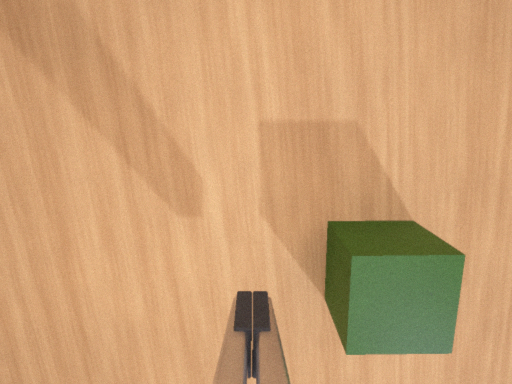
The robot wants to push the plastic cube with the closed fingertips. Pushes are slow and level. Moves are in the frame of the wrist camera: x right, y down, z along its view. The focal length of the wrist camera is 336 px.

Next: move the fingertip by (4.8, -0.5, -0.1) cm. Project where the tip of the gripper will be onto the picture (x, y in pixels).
(384, 299)

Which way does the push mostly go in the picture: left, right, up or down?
right

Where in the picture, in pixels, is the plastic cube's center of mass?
(383, 280)

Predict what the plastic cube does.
It slides along with almost no turn.
